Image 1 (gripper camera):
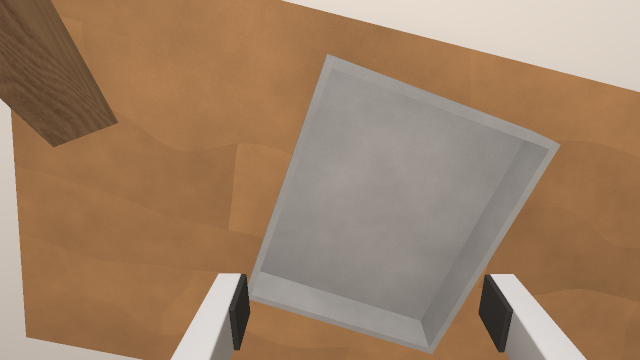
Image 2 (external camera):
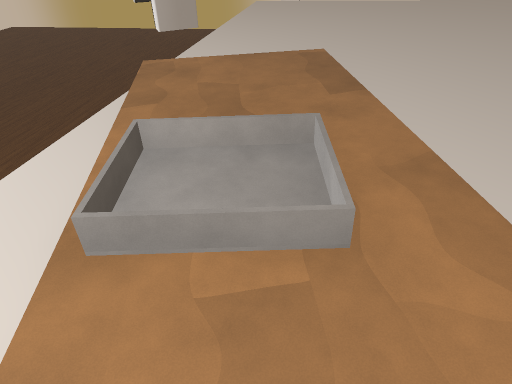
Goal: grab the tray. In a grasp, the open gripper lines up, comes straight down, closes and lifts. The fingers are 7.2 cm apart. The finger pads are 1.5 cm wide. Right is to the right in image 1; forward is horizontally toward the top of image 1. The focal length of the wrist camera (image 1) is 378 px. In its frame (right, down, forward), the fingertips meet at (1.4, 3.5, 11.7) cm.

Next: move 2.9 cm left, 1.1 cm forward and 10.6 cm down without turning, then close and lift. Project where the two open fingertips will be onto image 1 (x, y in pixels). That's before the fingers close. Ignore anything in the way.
(233, 155) and (360, 154)

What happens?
It's held firmly, and lifts cleanly.

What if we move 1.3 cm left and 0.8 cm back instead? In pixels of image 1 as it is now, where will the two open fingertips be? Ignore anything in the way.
(208, 311) and (434, 312)

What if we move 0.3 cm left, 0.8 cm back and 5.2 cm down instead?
(265, 233) and (426, 233)

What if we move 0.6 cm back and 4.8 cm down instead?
(271, 233) and (437, 233)

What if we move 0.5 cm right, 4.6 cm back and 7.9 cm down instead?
(291, 270) and (422, 270)
